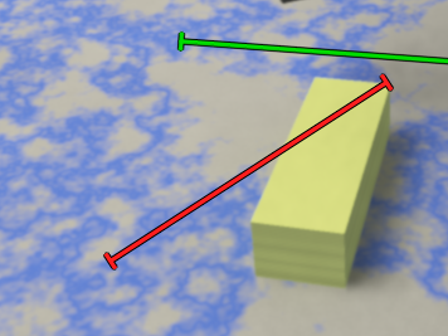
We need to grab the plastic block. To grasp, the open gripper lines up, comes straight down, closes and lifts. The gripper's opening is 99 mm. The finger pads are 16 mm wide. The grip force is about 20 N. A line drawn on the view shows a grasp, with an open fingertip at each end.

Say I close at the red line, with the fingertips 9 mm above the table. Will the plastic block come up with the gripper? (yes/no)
no
